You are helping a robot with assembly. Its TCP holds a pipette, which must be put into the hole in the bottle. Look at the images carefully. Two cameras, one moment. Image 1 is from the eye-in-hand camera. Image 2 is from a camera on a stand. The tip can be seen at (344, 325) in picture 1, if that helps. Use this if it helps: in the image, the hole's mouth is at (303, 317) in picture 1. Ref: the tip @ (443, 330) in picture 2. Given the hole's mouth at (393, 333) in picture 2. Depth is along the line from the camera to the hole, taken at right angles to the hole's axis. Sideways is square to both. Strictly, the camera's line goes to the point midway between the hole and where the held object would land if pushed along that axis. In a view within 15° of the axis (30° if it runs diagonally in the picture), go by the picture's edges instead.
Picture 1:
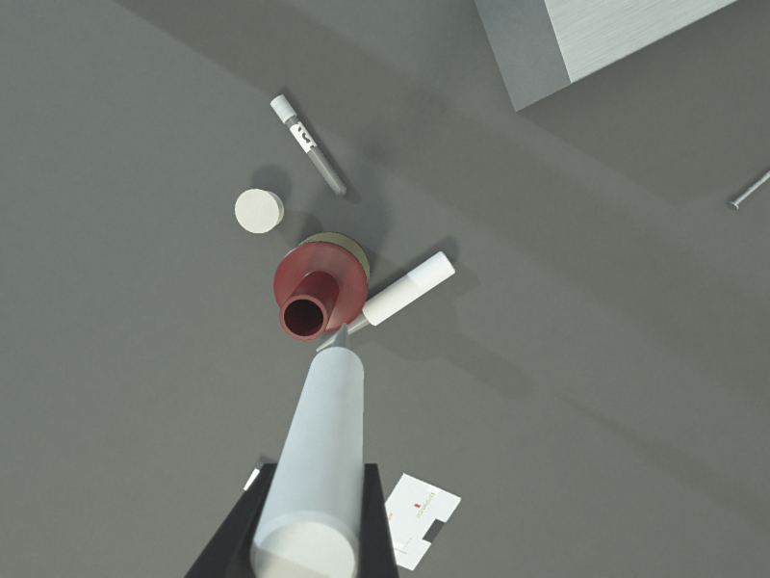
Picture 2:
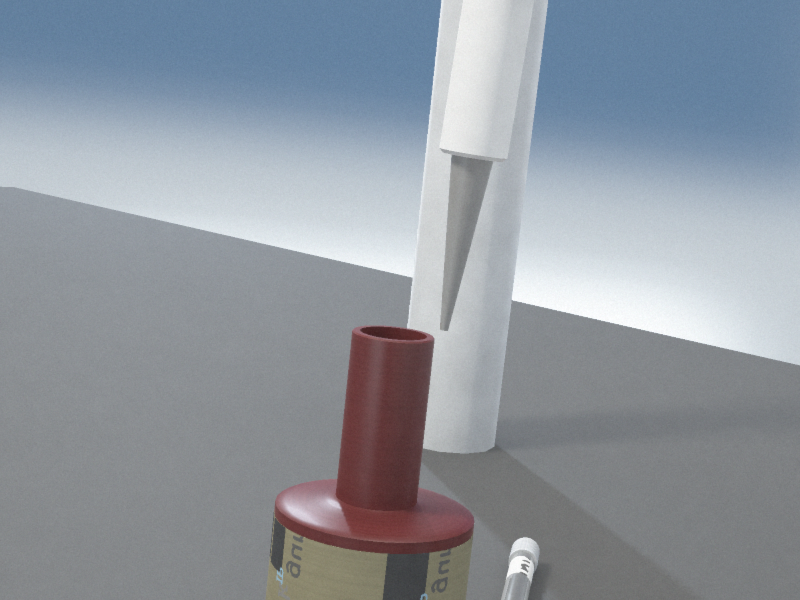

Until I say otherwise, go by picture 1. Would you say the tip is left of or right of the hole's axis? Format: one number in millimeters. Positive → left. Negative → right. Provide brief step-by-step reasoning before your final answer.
Tip at (344, 325), hole at (303, 317)
Gap along the axis ≈ 4.8 mm
Pushed straight in, it lands at (345, 321)
Its miss has a component of 40.0 px right
Scale that way ≈ 2.19 px/mm
Offset = 40.0 / 2.19 = 18.3 mm
So: -18.3

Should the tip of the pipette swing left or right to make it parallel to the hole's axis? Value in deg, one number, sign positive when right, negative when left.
1
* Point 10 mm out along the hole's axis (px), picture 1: (299, 326)
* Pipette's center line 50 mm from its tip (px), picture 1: (336, 377)
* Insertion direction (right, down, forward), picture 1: [0.00, -0.25, 0.97]
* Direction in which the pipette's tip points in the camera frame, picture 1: [-0.04, -0.21, 0.98]
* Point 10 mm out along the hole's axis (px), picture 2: (397, 296)
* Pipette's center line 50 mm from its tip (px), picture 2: (475, 138)
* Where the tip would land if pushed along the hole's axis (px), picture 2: (441, 348)

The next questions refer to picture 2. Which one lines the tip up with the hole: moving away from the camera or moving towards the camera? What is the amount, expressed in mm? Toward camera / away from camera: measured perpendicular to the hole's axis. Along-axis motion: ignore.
Away, 14.1 mm
